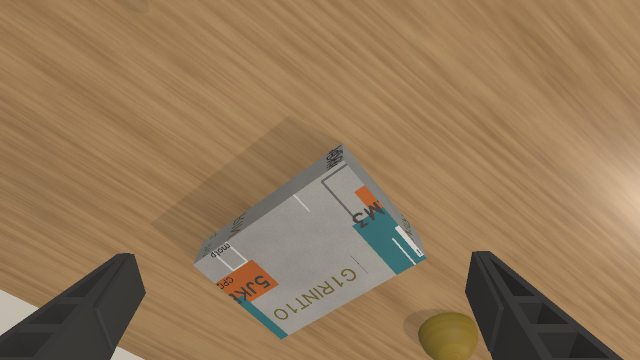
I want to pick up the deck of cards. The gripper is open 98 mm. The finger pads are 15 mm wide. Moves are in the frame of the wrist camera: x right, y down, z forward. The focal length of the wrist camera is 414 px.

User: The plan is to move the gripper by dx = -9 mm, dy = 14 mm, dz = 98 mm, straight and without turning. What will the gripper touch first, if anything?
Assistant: The deck of cards
